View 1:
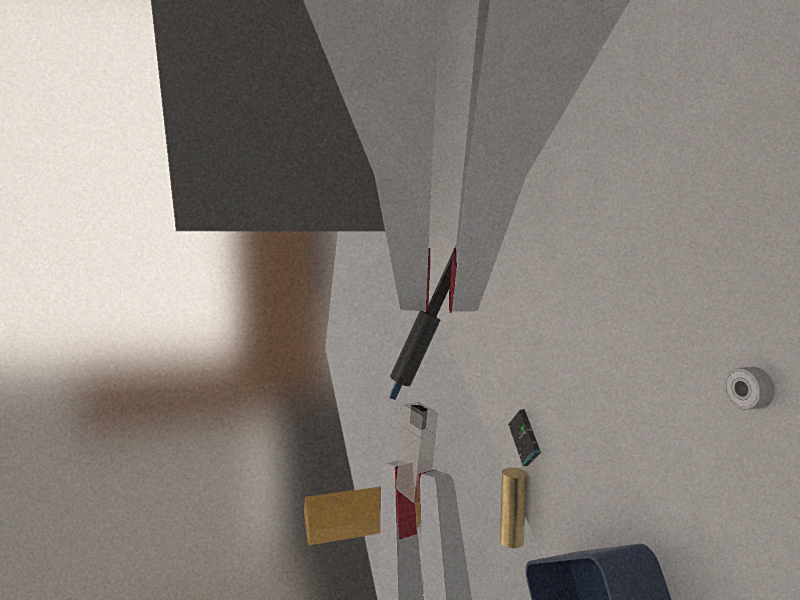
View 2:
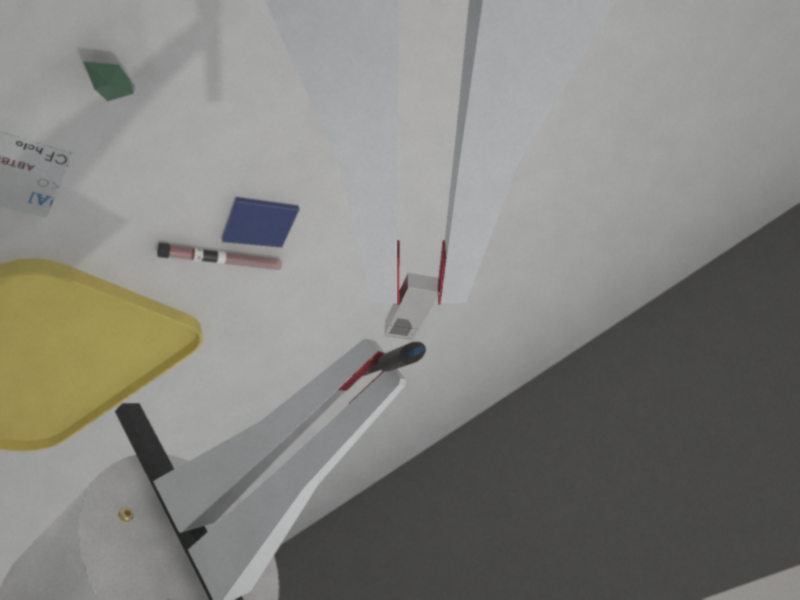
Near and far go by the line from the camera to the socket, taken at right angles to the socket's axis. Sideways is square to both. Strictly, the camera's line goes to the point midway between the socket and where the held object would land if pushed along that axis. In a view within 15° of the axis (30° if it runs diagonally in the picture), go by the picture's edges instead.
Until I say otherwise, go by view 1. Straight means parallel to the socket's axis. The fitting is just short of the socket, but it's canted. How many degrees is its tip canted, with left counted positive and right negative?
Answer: +19°

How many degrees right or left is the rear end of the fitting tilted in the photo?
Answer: 19° right.

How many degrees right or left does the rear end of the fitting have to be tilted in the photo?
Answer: 19° left.

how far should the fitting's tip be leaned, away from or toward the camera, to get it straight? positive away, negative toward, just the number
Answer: +6°

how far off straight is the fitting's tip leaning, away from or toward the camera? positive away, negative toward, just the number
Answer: -6°

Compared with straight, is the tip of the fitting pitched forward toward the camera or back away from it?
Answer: The tip is pitched forward toward the camera.

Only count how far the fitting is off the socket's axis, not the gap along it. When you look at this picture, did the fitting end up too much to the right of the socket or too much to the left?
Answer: left

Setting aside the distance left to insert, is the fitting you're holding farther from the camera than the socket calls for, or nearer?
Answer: Farther

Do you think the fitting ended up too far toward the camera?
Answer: No
